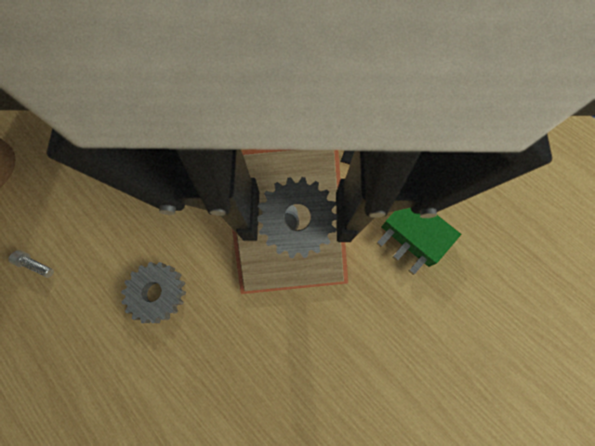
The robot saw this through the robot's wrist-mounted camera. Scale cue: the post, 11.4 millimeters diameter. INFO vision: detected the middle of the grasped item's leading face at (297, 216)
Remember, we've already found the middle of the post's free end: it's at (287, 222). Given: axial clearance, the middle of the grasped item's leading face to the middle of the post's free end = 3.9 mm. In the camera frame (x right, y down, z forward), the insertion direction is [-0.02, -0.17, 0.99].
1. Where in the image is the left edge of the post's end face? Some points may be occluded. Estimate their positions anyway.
(277, 222)

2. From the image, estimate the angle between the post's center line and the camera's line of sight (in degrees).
9 degrees

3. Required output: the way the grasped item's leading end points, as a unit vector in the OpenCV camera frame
[0.01, -0.09, 1.00]

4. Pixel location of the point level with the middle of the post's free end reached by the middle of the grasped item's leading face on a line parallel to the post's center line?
(297, 215)

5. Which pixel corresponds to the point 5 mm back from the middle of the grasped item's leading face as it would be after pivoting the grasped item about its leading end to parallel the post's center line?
(297, 218)

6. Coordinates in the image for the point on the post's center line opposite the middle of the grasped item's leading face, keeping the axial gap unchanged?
(287, 224)

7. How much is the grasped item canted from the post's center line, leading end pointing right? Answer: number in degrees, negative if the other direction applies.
1

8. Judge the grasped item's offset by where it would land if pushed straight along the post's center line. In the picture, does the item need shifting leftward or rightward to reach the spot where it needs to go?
It needs shifting leftward.

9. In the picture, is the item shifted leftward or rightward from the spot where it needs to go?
It's shifted rightward.

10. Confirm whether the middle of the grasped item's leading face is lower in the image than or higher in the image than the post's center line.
higher

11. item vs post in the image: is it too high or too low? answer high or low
high

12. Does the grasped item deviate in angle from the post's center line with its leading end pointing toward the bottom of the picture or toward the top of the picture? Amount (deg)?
down, 5 degrees

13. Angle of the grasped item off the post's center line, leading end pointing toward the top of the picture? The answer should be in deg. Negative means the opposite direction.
-5
